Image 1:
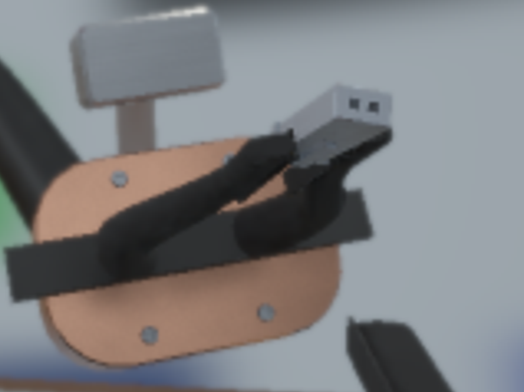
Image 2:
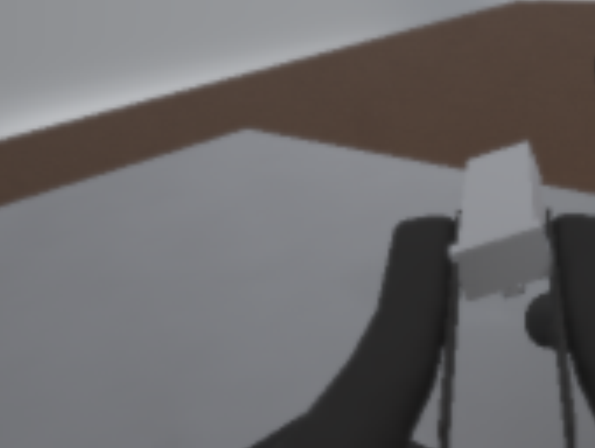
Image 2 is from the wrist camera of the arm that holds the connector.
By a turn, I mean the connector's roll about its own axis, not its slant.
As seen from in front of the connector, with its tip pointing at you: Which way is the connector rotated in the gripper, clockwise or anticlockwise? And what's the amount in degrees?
Clockwise, 18°

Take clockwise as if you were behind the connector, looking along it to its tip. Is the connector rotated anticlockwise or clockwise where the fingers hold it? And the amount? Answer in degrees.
Anticlockwise, 18°

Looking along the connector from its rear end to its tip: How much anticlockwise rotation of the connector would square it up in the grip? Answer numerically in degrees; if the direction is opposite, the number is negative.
-18
